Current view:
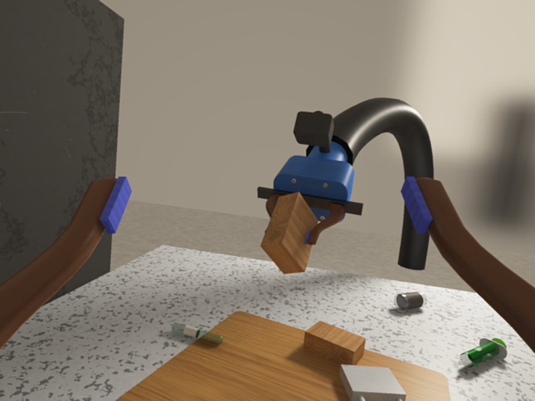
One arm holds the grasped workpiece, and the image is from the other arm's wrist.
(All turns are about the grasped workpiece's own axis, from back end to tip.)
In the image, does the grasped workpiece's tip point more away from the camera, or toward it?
toward
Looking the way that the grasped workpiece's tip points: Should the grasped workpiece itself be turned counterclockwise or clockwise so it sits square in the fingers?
counterclockwise
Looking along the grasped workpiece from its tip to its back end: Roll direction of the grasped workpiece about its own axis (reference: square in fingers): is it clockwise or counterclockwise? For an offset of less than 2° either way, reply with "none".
counterclockwise
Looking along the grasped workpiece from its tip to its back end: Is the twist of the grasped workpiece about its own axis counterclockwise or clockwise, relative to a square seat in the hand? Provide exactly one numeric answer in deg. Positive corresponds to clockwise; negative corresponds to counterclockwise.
-27.3
